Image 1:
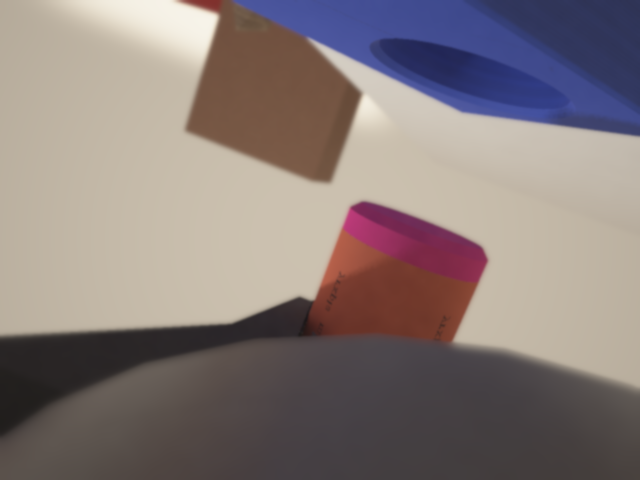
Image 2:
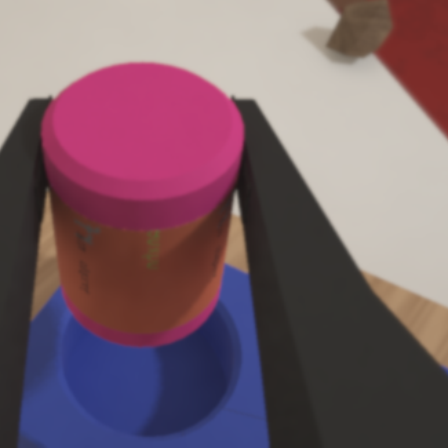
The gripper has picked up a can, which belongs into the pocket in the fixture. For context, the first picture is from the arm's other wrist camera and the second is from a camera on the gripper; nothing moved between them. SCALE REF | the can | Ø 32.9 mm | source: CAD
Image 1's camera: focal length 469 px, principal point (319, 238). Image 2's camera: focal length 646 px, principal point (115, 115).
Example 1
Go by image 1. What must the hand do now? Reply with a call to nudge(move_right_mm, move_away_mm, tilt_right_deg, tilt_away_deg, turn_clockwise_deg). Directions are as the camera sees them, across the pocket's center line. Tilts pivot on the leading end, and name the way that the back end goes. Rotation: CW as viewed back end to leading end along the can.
nudge(-2.5, 3.1, 0, 0, 0)

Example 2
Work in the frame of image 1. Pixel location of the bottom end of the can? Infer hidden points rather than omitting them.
(421, 223)

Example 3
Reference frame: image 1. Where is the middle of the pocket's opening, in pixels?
(466, 82)

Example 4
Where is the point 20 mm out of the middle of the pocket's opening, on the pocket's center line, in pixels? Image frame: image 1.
(431, 168)

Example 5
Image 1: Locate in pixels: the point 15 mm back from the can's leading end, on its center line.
(396, 283)

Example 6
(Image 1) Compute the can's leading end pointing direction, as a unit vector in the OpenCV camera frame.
[0.34, -0.92, -0.19]

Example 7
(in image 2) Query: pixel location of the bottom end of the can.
(140, 278)

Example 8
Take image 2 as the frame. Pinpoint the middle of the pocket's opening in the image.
(147, 344)

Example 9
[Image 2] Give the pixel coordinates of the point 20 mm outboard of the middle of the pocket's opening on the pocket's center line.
(148, 298)

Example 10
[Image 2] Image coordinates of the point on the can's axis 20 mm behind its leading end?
(140, 216)

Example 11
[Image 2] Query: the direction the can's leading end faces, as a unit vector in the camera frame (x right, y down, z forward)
[0.02, 0.75, 0.66]

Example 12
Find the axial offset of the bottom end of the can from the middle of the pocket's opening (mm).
32

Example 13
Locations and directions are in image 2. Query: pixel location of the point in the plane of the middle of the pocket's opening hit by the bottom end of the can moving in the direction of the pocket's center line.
(139, 357)

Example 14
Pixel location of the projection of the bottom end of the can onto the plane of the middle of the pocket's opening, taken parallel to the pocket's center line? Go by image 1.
(478, 82)

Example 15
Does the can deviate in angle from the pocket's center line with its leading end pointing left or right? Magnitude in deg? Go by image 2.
0°

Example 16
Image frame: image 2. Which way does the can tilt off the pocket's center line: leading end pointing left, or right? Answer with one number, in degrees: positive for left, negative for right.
0
